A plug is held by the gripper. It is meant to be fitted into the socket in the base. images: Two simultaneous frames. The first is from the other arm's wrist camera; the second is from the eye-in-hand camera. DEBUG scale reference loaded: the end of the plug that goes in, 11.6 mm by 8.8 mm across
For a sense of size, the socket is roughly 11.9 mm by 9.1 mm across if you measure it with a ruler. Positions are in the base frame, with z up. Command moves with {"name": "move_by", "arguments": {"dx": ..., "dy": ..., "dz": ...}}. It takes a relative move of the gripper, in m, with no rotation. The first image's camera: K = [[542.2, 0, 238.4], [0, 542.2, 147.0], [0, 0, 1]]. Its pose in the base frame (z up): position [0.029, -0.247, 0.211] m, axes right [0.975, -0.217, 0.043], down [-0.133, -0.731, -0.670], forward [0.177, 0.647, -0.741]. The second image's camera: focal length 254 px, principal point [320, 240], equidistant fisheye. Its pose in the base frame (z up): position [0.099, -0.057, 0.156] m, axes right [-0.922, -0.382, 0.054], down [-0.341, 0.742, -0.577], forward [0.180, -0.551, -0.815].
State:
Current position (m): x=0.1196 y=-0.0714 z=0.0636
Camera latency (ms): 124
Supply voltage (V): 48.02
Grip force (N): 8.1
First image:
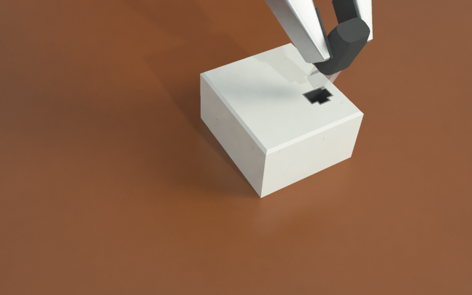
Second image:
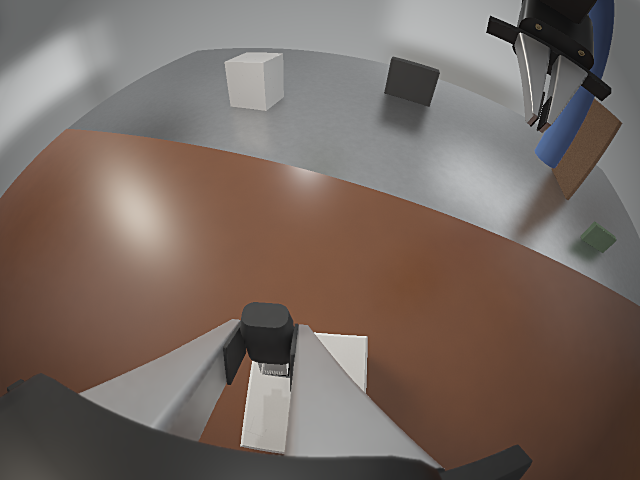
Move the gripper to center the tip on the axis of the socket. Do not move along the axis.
{"name": "move_by", "arguments": {"dx": 0.0004, "dy": -0.0010, "dz": 0.0000}}
